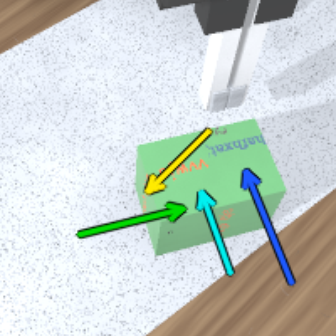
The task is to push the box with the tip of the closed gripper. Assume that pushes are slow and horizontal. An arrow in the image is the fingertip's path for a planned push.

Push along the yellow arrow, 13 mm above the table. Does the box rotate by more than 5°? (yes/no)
yes
